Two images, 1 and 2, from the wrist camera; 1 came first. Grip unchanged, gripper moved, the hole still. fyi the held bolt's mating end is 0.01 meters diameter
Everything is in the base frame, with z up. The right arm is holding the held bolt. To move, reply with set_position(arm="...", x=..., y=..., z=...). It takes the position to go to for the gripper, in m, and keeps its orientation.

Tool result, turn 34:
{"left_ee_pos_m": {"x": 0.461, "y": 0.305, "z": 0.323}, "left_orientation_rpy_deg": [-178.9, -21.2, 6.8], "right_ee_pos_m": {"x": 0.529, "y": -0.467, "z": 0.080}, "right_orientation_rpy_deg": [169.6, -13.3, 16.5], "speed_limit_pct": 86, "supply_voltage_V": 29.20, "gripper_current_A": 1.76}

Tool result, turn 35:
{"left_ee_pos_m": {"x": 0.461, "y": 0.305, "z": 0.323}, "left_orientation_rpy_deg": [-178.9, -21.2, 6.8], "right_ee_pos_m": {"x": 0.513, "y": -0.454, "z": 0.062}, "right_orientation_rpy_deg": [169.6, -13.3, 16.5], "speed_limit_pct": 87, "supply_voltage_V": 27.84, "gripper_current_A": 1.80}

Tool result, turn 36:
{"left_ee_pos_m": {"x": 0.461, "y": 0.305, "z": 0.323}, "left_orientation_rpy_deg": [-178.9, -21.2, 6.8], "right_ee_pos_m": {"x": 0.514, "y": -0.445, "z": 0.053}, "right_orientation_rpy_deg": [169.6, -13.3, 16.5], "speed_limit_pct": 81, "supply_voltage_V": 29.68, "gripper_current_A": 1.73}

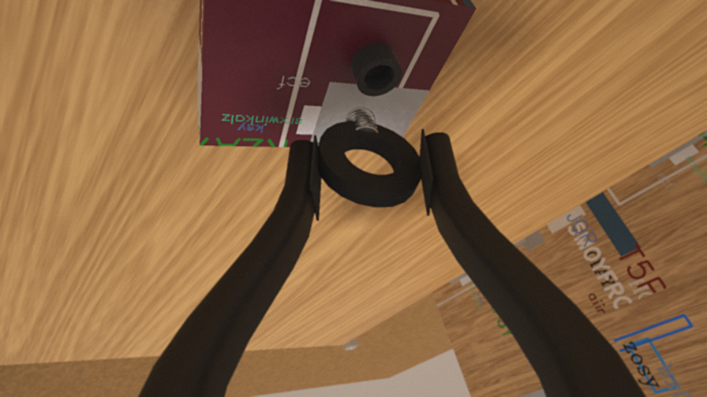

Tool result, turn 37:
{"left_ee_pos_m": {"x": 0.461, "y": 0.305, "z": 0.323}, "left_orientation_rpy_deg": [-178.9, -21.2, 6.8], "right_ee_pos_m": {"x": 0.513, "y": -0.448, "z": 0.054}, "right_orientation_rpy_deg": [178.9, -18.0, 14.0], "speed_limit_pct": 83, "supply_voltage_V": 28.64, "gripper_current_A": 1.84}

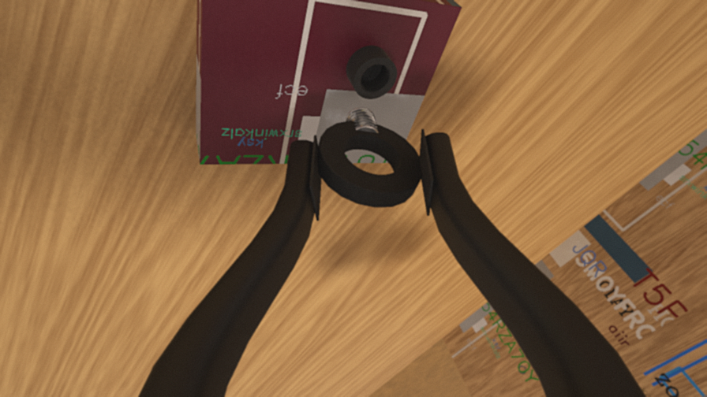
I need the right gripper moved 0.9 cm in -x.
set_position(arm="right", x=0.504, y=-0.448, z=0.054)
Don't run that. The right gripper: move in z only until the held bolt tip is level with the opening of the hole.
set_position(arm="right", x=0.513, y=-0.448, z=0.045)
